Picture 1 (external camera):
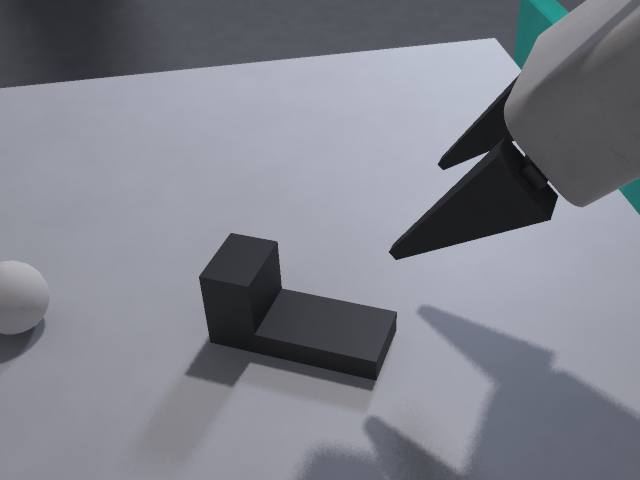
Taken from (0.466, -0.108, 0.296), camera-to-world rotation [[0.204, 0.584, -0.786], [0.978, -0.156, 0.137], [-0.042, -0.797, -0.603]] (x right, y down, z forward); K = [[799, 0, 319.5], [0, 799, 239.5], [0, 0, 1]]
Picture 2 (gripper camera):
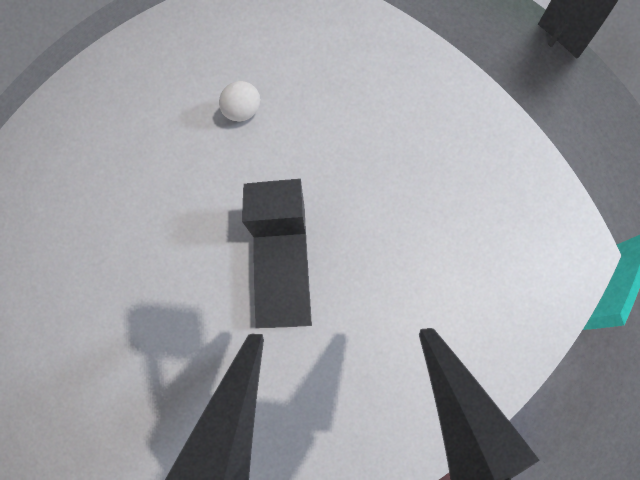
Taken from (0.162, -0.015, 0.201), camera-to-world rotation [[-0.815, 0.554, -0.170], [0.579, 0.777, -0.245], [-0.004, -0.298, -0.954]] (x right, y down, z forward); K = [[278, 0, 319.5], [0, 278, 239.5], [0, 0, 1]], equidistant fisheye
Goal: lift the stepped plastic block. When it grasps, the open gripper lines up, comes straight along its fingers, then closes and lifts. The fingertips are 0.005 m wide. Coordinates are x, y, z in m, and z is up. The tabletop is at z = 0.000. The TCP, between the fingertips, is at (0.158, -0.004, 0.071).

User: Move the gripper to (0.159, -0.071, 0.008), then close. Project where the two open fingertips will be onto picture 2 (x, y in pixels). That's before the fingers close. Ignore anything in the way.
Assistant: (230, 257) and (331, 256)

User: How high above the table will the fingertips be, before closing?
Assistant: 0.008 m

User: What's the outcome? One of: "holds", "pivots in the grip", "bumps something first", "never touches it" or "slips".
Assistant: holds

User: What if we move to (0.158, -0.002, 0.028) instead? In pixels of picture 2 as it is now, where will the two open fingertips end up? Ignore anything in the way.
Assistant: (279, 336) and (398, 332)

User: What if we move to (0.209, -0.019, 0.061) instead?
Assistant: (177, 360) and (314, 369)

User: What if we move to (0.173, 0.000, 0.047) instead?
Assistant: (254, 356) and (388, 354)

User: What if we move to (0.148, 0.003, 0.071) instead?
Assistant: (288, 337) and (441, 329)
